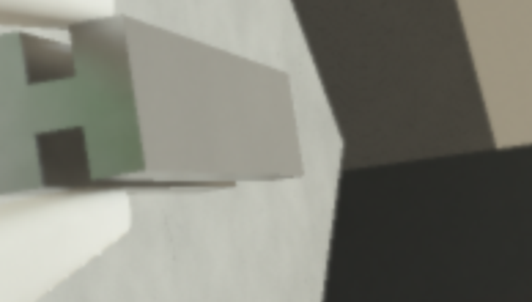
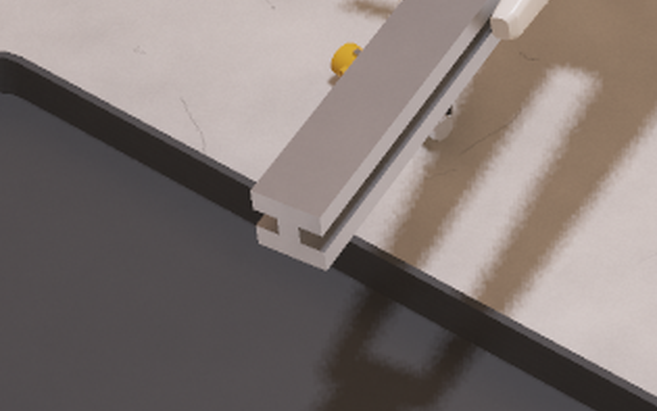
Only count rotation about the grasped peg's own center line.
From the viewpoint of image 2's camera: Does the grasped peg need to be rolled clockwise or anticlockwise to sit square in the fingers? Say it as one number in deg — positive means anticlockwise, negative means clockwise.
5.6

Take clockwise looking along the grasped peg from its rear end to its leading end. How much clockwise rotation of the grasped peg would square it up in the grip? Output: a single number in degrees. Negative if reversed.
5.6
